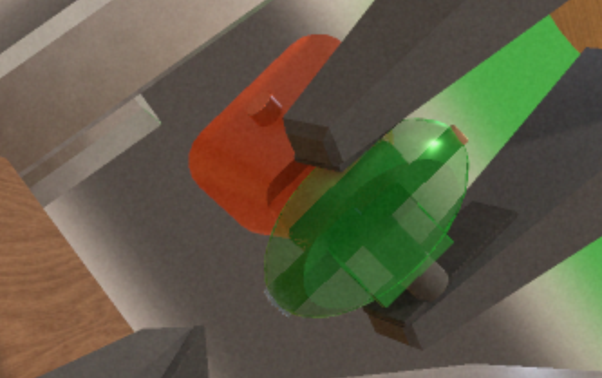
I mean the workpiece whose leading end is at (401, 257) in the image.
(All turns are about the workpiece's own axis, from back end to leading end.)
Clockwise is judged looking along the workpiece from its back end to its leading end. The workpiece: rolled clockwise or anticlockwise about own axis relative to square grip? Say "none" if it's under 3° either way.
clockwise
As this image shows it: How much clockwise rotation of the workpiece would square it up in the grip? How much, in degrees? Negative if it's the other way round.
18
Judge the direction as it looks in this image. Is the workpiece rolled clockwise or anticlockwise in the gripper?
anticlockwise
